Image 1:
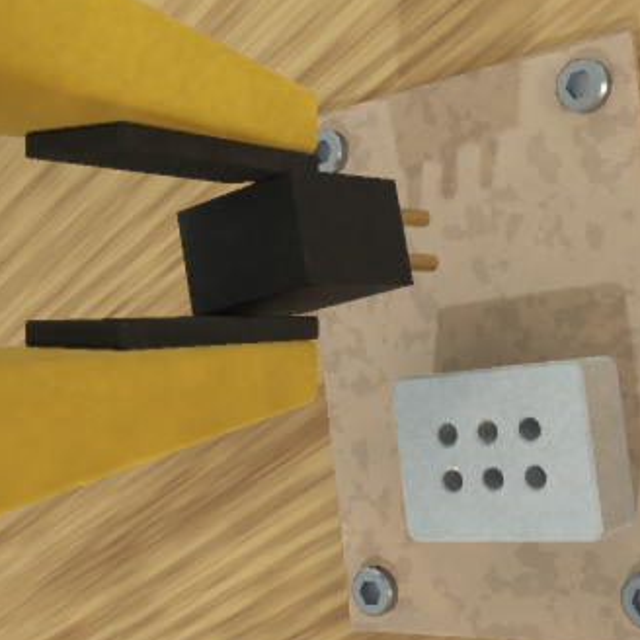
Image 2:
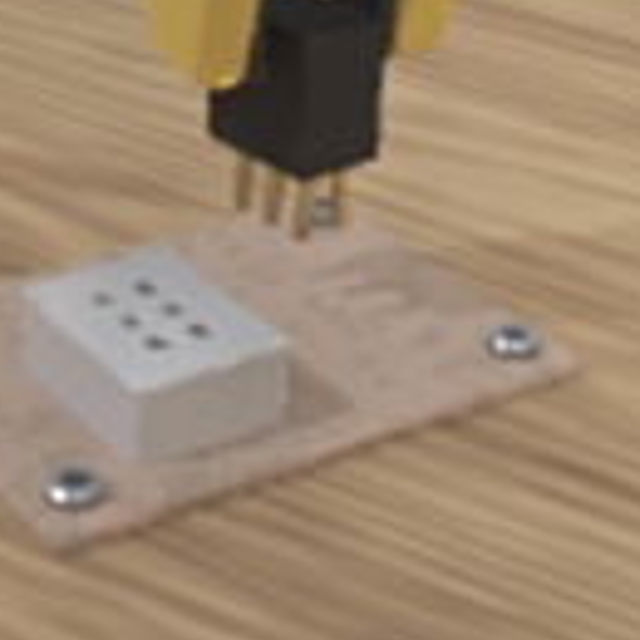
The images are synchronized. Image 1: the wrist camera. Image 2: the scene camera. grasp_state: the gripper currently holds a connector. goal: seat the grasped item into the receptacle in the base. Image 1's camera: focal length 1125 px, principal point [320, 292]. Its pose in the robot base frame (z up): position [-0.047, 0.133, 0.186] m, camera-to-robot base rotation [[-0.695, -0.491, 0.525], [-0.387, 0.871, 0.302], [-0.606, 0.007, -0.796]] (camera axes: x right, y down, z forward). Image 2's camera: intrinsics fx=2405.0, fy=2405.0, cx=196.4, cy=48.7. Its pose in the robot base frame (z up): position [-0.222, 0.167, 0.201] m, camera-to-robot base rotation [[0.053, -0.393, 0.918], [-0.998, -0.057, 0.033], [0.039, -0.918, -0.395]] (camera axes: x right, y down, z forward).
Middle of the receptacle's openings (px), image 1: [489, 455]
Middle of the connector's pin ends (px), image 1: [390, 251]
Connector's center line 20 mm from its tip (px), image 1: [272, 247]
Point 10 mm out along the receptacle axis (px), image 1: [440, 467]
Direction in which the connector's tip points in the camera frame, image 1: [0.64, -0.01, 0.77]
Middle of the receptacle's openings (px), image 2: [153, 313]
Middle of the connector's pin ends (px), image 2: [289, 216]
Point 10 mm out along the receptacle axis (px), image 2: [156, 228]
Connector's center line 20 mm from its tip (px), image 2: [295, 48]
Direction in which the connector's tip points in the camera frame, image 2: [-0.02, 0.93, 0.36]
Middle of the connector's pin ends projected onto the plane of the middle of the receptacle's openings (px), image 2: [289, 227]
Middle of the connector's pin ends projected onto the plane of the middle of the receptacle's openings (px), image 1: [397, 251]
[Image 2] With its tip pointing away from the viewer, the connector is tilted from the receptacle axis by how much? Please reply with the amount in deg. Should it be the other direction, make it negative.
-2.1
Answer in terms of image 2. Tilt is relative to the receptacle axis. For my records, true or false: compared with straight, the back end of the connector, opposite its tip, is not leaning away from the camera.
False
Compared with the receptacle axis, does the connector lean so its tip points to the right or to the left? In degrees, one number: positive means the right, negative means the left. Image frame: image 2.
1.4
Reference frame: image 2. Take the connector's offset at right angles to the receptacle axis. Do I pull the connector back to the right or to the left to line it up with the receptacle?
left
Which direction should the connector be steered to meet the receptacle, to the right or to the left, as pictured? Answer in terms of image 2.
It should be steered to the left.
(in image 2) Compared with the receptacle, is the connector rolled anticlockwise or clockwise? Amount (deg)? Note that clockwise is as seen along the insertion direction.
Anticlockwise, 4.4 degrees
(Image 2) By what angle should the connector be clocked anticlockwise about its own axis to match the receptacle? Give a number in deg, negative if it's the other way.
-4.4
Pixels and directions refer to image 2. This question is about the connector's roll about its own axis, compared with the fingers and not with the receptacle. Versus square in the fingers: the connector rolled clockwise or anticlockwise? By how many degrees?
Anticlockwise, 11.9 degrees
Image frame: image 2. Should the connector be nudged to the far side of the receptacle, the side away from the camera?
No
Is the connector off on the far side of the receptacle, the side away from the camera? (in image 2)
Yes
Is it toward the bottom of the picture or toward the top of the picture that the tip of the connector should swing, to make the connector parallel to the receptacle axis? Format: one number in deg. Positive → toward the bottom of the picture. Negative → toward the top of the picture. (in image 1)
-0.1
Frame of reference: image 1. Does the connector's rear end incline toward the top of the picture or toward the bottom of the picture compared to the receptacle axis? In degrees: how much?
Up, 0.1 degrees
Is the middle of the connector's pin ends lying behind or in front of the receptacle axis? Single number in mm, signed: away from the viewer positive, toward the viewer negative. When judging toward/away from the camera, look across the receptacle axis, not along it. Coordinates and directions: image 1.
9.2
